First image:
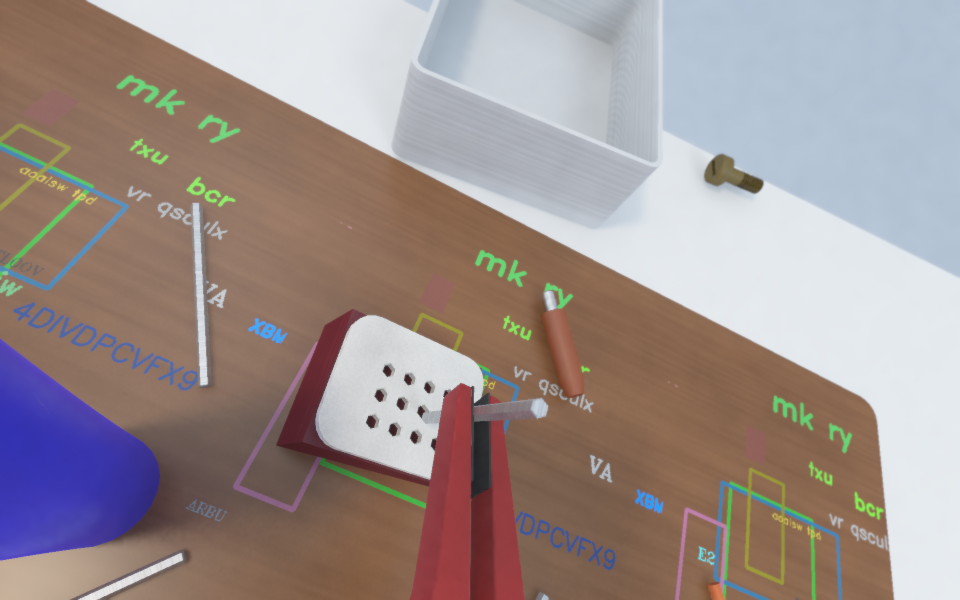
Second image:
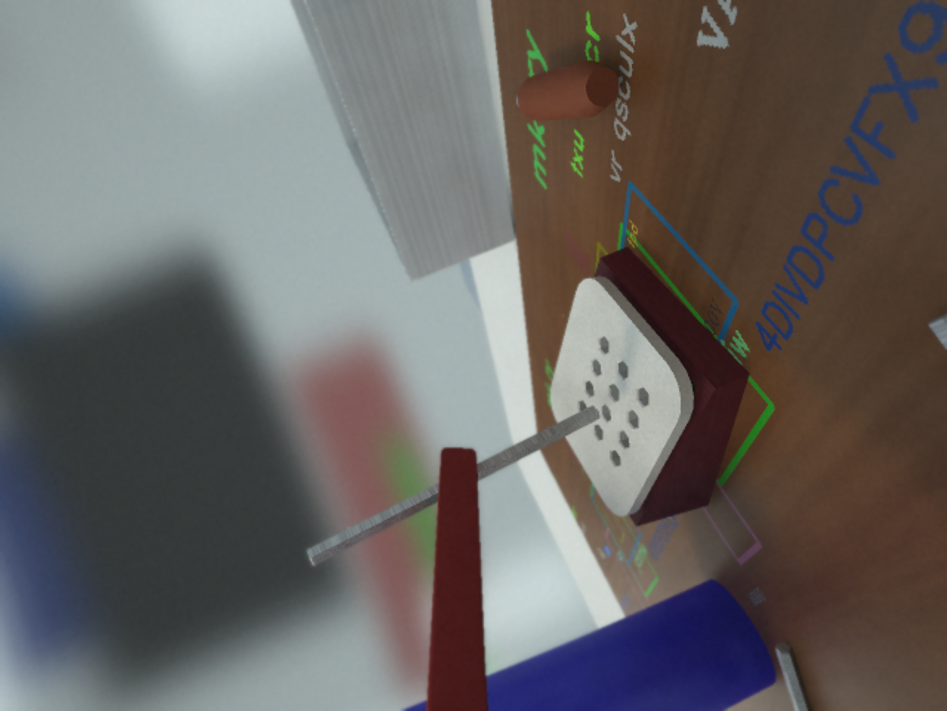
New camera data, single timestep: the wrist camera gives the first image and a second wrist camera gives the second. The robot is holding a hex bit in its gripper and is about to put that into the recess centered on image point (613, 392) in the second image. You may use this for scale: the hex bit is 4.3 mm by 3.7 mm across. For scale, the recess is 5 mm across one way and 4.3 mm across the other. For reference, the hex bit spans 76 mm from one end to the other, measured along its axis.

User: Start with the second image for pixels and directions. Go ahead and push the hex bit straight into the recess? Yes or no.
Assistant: No. Swing the hex bit's rear end 11.5 degrees up in the image and 2.8 degrees toward the camera, pivoting on its tip. Move the hex bit 3.7 mm up in the image and 0.9 mm away from the camera. Then push it straight in.
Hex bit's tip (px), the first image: x=427, y=417
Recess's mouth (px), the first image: x=423, y=411
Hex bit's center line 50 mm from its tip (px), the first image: x=487, y=412
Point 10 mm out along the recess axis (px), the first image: x=437, y=407
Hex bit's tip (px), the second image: x=595, y=412
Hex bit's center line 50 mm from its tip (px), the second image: x=418, y=502
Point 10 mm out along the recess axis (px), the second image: x=579, y=400
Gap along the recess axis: 7.0 mm
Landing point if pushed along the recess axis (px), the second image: x=619, y=406
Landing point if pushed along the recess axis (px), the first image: x=417, y=419
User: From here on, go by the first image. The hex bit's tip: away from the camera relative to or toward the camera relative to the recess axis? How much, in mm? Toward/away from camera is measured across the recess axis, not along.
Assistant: Toward, 3.0 mm
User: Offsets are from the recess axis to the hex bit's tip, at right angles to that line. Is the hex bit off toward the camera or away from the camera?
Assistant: toward the camera
